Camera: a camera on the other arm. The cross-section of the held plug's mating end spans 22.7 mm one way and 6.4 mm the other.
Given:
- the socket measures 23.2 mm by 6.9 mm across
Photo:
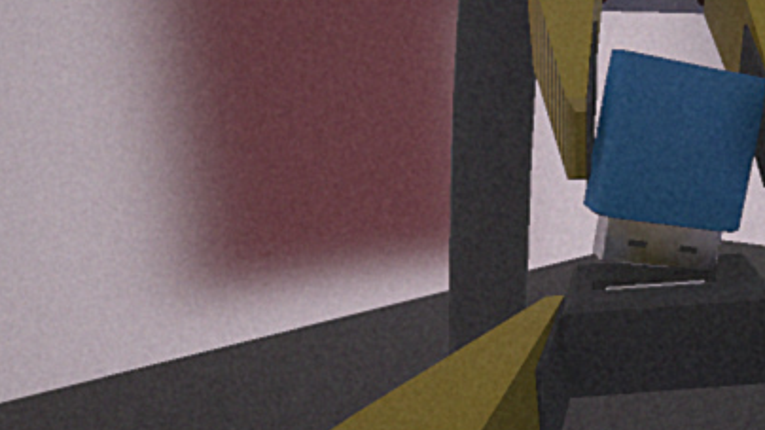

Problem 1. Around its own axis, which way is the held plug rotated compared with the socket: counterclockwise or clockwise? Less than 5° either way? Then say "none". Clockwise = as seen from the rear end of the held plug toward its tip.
counterclockwise
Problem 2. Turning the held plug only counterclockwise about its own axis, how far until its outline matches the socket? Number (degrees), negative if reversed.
-16.4
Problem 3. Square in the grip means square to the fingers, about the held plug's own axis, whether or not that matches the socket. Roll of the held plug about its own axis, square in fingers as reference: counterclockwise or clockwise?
counterclockwise
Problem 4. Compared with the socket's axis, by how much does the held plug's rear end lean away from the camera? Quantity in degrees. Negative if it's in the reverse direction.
0.3
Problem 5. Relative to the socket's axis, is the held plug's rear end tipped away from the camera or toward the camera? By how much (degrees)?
0.3° away
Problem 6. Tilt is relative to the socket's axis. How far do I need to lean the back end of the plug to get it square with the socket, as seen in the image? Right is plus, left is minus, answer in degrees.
-14.3°
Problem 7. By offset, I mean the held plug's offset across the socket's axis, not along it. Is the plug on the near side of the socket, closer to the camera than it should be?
No
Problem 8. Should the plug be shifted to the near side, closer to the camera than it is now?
Yes
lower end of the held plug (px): [653, 262]
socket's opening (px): [655, 281]
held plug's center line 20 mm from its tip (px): [673, 157]
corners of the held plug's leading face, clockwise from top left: [591, 251], [702, 264], [715, 273], [600, 260]
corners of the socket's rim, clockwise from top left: [592, 281], [715, 272], [720, 281], [591, 290]
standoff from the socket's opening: 2.9 mm
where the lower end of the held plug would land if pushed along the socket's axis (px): [654, 277]
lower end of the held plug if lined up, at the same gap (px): [654, 265]
